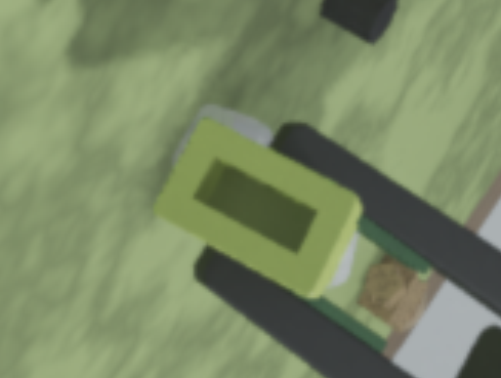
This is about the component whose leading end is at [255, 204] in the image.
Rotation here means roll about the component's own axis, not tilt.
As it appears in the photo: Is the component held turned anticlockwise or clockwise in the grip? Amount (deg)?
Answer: 4.8° anticlockwise
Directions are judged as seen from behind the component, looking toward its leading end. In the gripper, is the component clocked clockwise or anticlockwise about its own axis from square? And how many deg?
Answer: 4.8° clockwise
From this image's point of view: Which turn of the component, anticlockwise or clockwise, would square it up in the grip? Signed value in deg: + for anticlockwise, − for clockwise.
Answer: -4.8
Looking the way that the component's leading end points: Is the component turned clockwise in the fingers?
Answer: Yes
